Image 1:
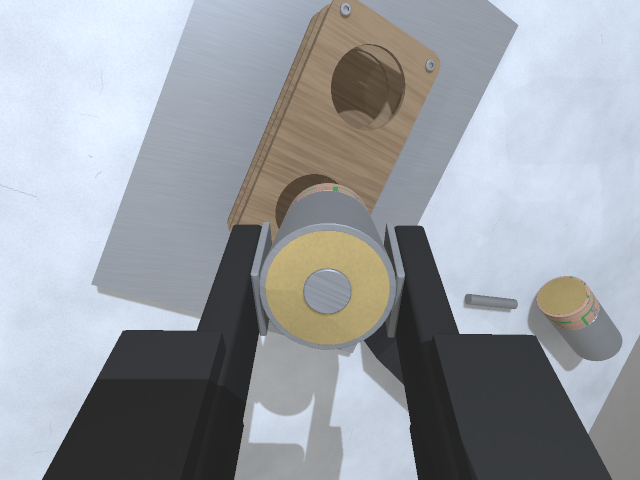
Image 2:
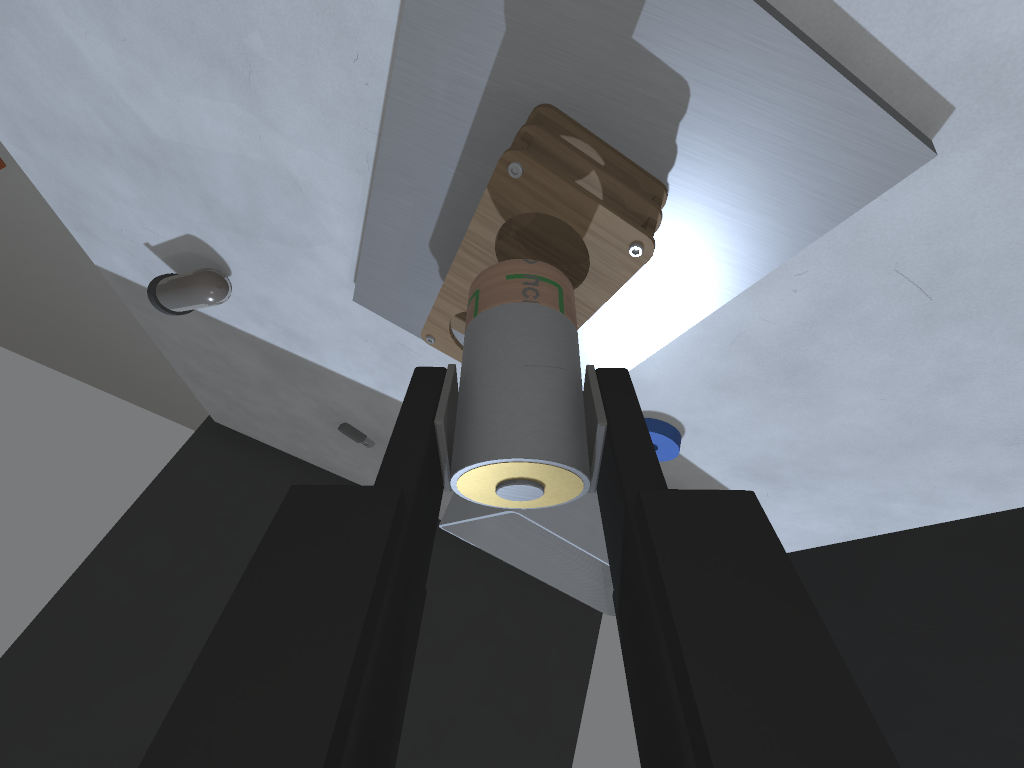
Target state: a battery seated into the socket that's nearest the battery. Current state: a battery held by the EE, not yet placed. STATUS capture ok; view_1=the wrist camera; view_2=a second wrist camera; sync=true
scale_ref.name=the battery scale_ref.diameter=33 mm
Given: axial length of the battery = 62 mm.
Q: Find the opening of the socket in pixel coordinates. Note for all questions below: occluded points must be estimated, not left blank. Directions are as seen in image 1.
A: [313, 212]
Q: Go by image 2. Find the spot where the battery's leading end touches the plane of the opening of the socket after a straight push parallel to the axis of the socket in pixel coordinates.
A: [541, 257]
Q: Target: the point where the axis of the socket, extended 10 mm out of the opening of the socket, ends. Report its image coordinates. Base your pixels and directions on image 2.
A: [532, 276]
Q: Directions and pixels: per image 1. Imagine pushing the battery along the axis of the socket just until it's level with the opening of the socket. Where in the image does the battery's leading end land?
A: [313, 212]
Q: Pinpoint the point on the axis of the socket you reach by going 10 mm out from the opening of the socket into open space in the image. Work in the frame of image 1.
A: [319, 217]
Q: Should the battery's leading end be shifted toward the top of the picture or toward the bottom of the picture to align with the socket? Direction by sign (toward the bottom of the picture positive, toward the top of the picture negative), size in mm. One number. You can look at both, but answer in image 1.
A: 0.0
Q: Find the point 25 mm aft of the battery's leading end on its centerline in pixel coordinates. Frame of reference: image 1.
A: [327, 244]
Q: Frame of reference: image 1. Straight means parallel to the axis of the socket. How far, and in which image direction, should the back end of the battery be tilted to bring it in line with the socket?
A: 18° to the right
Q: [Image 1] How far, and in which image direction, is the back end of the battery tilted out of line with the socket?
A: 18° to the left
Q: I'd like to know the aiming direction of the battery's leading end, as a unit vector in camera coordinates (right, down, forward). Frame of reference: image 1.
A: [0.02, -0.29, 0.96]
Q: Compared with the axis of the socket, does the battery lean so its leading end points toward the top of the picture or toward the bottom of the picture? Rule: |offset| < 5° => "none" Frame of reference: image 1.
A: none
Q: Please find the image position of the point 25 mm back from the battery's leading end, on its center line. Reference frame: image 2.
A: [520, 364]
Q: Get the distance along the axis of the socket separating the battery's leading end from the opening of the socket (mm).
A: 21.3
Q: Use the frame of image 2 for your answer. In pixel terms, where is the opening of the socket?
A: [541, 257]
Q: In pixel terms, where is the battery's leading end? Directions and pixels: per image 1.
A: [327, 225]
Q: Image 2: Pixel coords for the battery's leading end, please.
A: [521, 299]
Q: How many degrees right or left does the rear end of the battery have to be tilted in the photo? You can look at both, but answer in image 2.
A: 18° left.
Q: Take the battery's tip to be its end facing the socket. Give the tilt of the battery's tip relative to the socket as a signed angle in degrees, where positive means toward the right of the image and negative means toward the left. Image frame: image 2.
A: -18°
